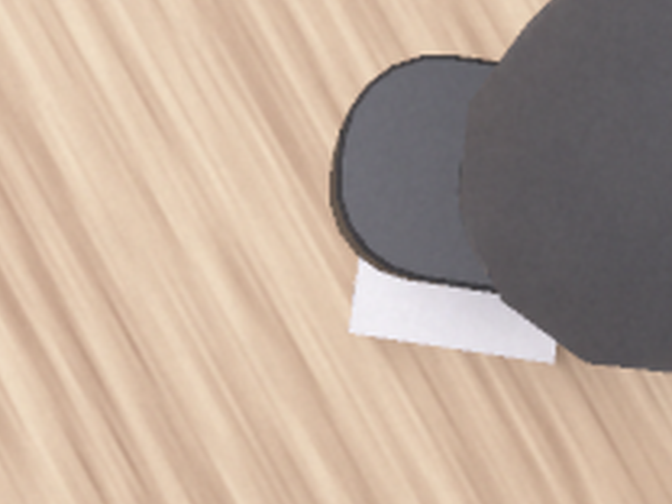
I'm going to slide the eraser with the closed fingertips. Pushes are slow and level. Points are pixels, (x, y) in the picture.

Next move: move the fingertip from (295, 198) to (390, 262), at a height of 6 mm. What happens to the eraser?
It slides along with almost no turn.

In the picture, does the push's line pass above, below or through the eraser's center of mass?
Through it

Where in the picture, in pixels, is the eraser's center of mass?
(455, 306)

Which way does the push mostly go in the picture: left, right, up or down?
right
